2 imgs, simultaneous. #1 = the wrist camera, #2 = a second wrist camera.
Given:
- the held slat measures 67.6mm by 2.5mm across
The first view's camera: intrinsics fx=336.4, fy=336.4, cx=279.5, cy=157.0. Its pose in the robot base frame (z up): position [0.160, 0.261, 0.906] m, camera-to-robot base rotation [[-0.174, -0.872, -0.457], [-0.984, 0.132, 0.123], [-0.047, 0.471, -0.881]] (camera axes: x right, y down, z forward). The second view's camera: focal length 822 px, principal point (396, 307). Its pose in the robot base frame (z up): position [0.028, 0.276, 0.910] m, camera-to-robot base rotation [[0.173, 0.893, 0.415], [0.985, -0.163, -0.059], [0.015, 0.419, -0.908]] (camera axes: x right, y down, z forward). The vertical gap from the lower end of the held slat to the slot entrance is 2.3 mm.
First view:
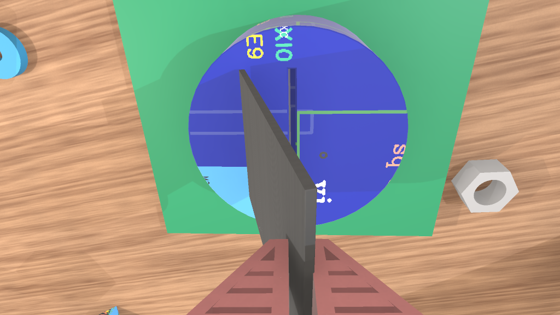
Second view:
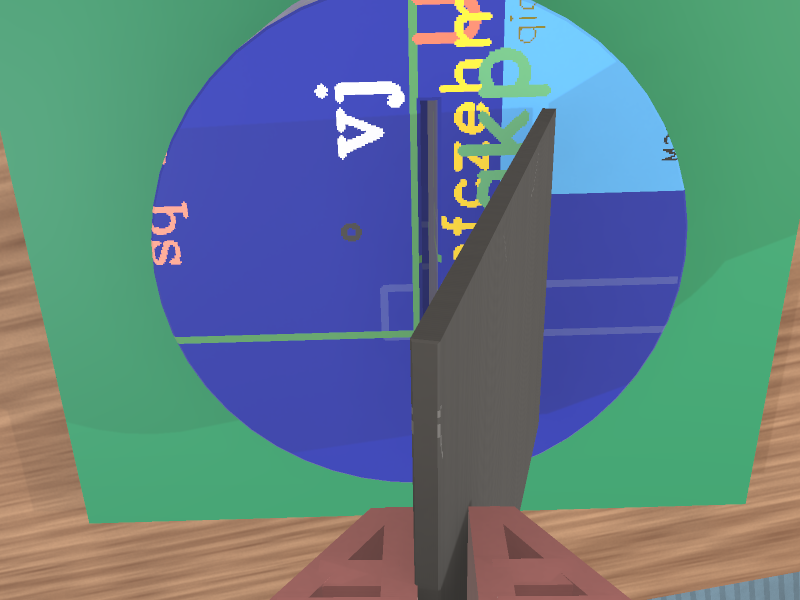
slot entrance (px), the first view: (292, 139)
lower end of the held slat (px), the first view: (247, 139)
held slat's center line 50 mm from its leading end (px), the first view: (268, 196)
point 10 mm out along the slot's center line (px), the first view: (291, 148)
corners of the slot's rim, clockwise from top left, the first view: (288, 69), (295, 69), (295, 196), (289, 196)
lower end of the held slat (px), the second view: (540, 278)
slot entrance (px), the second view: (430, 272)
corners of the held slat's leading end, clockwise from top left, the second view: (542, 110), (556, 110), (538, 421), (527, 420)
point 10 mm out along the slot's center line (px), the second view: (433, 292)
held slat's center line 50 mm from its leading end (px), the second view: (502, 405)
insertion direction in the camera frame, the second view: [-0.02, -0.42, 0.91]
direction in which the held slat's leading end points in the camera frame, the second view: [0.26, -0.40, 0.88]
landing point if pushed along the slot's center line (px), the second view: (538, 274)
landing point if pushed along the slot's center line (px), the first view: (247, 137)
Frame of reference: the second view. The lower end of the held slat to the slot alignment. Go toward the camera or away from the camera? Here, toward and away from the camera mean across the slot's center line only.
toward
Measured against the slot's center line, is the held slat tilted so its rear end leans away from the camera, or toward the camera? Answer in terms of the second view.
toward
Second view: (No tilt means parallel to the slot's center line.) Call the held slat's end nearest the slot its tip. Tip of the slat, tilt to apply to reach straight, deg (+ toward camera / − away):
5°
